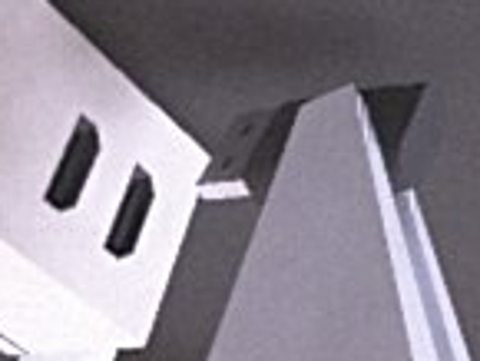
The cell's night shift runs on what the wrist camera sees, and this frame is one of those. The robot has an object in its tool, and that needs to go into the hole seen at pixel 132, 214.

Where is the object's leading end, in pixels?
(223, 160)
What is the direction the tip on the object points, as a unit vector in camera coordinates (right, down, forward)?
[-0.82, 0.12, 0.56]
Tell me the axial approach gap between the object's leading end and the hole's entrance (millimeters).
14.7 mm
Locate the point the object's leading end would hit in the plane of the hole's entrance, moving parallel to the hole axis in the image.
(150, 177)
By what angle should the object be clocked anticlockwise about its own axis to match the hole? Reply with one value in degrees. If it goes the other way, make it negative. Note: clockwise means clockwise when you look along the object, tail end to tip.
9
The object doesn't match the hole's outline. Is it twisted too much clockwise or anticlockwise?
clockwise
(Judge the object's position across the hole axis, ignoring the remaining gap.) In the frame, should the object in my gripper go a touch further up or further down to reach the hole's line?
down
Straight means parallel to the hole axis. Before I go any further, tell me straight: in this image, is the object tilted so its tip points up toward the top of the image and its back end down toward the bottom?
Yes
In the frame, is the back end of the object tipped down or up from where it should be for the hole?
down
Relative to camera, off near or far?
Far
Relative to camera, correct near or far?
Near
